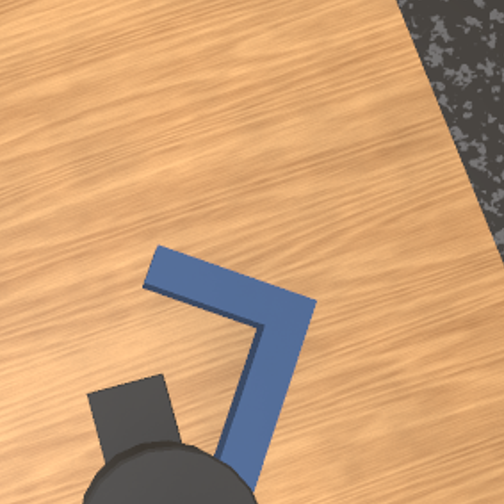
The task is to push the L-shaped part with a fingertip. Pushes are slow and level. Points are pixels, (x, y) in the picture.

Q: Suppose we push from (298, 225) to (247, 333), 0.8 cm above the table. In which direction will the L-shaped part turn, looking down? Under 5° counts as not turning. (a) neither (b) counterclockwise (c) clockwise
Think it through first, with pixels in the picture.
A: In the picture, it goes mostly down.
The center of mass is at (240, 354).
The push's line passes through the center of mass.
Pushing down, through the center of mass, slides it with almost no turn.
Answer: a
